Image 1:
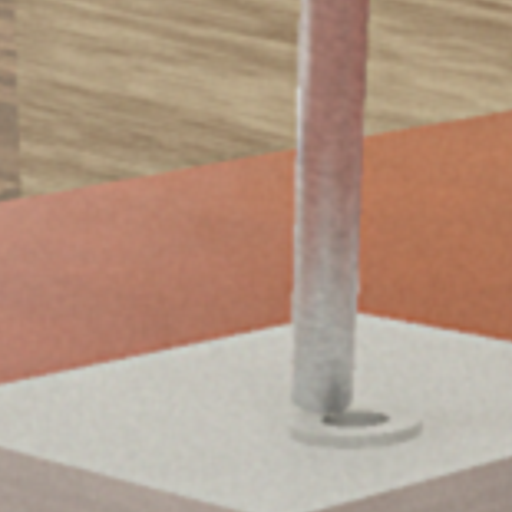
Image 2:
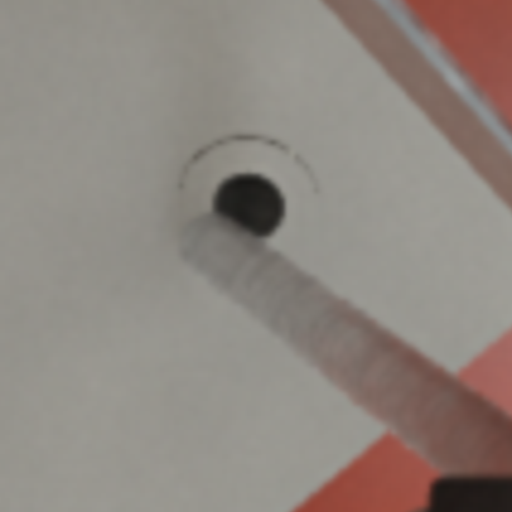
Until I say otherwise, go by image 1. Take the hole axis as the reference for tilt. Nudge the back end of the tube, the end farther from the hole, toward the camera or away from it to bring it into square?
Away from it

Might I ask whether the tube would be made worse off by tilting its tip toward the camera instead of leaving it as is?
No

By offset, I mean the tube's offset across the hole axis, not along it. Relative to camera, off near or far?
Far

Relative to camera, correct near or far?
Near

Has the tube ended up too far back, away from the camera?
Yes

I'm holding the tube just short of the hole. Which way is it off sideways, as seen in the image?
Left.

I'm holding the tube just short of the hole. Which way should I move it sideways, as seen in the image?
Right.

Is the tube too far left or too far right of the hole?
left

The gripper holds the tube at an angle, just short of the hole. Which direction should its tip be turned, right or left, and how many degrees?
Right, 4 degrees

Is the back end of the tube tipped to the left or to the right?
right
